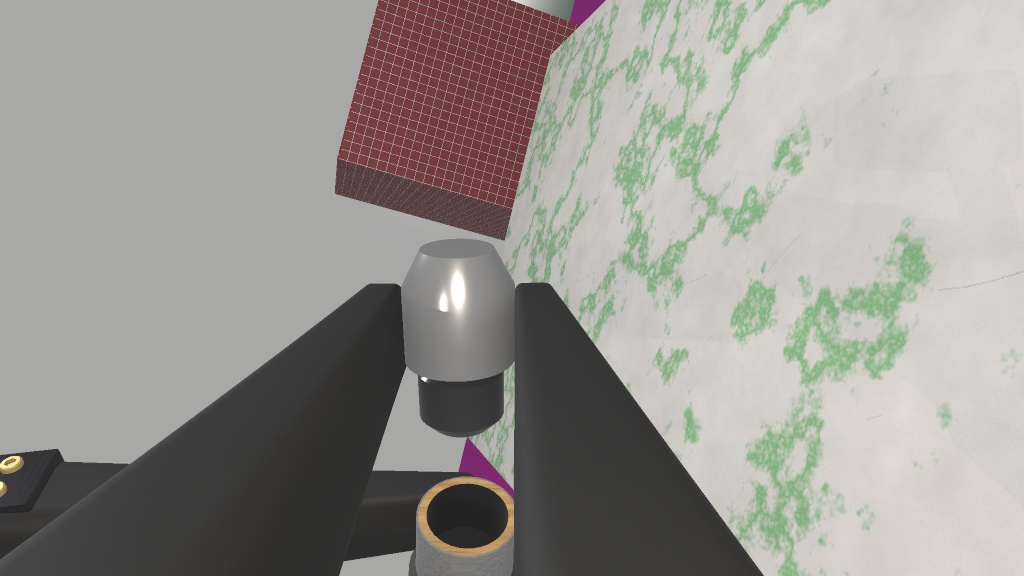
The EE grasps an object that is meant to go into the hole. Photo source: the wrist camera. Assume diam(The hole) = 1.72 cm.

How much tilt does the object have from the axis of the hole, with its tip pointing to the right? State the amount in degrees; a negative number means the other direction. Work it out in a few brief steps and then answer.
Tip at (462, 422)
30 mm back along its center line: (457, 277)
If it were straight, that would be at (469, 292)
The difference has a component of 12.9 px to the left
At about 5.56 px/mm, that's 12.9 / 5.56 = 2.3 mm
Its back end leans asin(2.3 / 30) = 4° that way, so its tip points to the right
=> +4

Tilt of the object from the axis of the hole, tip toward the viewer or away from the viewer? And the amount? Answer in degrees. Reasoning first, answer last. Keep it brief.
Tip at (462, 422)
30 mm back along its center line: (457, 277)
If it were straight, that would be at (469, 292)
The difference has a component of 18.3 px away from the viewer
At about 2.84 px/mm, that's 18.3 / 2.84 = 6.4 mm
Its back end leans asin(6.4 / 30) = 12° that way, so its tip points toward the viewer
=> toward, 12 degrees

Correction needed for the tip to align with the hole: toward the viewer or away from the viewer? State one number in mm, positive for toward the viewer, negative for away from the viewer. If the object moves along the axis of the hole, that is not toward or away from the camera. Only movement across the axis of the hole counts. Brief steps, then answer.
Tip at (462, 422), hole at (467, 514)
Gap along the axis ≈ 22.6 mm
Pushed straight in, it lands at (458, 502)
Its miss has a component of 12.0 px away from the viewer
Scale that way ≈ 3.7 px/mm
Offset = 12.0 / 3.7 = 3.2 mm
=> +3.2
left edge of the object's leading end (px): (433, 422)
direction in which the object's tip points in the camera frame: [0.01, 0.95, 0.31]
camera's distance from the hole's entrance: 15.5 cm
